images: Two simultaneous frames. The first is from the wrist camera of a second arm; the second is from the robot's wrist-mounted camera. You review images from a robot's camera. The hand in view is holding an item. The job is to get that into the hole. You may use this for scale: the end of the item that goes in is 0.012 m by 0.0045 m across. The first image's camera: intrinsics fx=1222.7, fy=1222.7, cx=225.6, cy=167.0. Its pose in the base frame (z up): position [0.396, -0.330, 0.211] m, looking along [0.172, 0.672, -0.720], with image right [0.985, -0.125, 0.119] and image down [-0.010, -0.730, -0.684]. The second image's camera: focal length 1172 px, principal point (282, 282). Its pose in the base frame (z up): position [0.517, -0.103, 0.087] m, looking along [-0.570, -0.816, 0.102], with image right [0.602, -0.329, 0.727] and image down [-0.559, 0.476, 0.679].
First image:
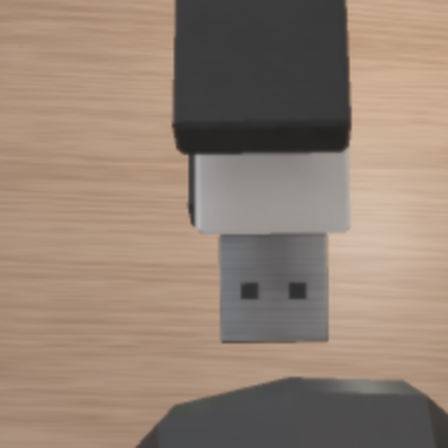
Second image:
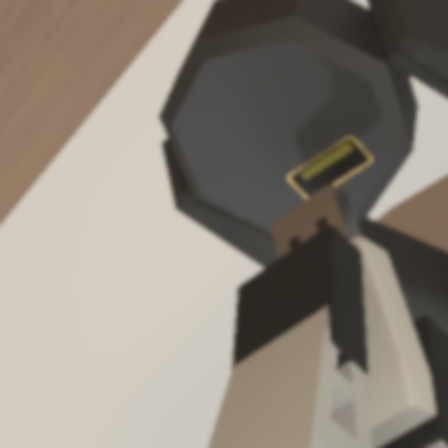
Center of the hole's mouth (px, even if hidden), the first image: (314, 402)
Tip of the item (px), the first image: (274, 341)
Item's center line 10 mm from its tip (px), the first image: (273, 251)
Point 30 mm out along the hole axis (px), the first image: (282, 163)
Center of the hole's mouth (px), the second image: (329, 168)
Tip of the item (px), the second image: (307, 208)
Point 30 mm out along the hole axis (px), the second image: (303, 291)
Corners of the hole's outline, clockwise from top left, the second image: (288, 177), (350, 136), (371, 159), (309, 199)
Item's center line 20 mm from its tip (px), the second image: (342, 317)
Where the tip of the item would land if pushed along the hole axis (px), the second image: (314, 181)
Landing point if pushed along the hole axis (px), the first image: (282, 404)

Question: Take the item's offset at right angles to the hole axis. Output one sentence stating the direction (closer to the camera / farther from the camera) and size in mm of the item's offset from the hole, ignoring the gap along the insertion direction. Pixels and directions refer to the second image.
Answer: The item is 3.0 mm farther from the camera.

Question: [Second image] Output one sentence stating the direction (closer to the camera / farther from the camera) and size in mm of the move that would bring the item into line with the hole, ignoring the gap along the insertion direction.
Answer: Move it 3.0 mm closer to the camera.

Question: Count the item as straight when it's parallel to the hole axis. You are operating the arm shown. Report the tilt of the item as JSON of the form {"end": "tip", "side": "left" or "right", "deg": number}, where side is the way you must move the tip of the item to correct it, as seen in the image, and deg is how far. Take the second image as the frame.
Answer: {"end": "tip", "side": "right", "deg": 24}

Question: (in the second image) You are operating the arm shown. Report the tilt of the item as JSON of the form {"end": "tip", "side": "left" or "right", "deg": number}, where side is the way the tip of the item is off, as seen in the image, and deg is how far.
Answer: {"end": "tip", "side": "left", "deg": 24}

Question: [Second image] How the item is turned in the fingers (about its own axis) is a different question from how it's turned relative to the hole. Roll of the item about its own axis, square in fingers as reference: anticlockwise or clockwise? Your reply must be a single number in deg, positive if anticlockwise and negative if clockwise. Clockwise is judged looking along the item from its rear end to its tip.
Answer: 0

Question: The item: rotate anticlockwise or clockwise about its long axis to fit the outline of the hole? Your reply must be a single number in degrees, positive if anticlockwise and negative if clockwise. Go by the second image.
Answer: +1

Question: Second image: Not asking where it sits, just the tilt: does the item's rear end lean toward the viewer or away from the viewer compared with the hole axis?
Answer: Away

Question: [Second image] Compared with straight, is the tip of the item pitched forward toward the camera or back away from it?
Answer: The tip is pitched forward toward the camera.

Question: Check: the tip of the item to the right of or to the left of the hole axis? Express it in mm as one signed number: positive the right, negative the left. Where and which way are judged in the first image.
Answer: -3.5

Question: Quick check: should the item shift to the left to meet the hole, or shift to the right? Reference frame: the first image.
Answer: It should shift to the right.

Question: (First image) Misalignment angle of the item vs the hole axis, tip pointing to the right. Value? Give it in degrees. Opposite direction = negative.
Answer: -6

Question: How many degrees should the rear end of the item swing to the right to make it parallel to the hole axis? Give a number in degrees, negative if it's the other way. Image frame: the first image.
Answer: -6
